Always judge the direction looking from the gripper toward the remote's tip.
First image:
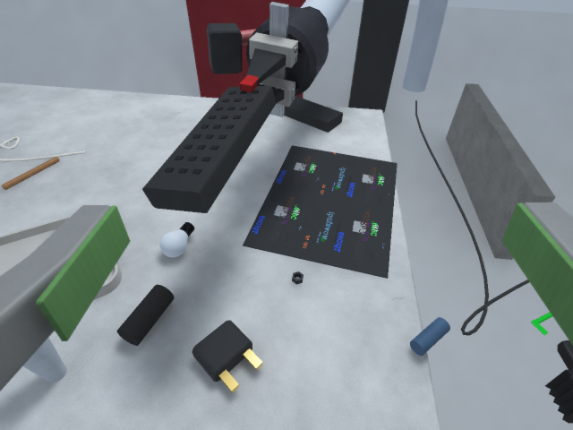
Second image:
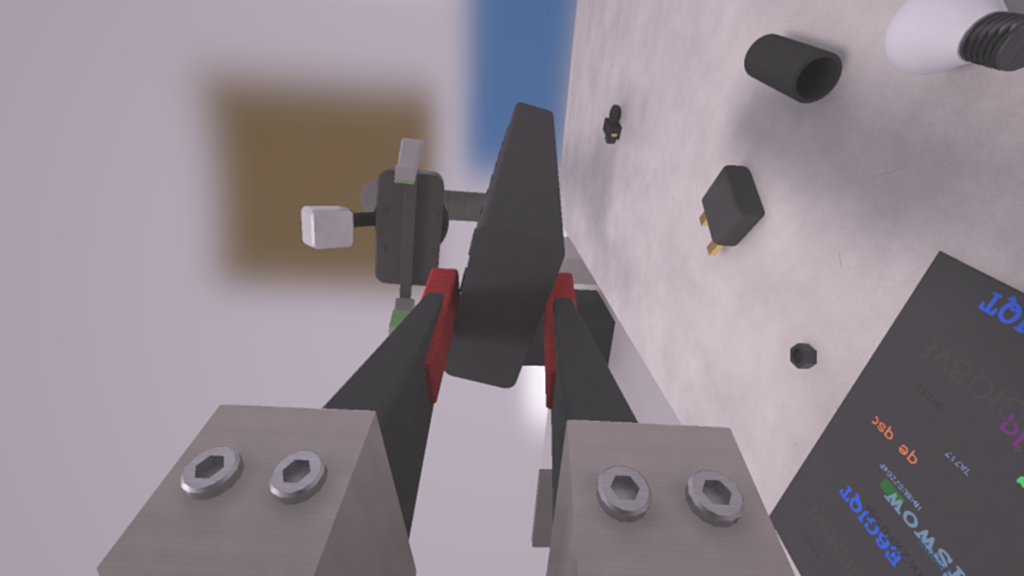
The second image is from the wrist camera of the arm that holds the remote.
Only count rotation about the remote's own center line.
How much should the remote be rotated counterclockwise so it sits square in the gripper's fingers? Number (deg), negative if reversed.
14.1

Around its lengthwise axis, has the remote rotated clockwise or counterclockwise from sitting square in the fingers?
clockwise

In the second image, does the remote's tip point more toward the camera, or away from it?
away
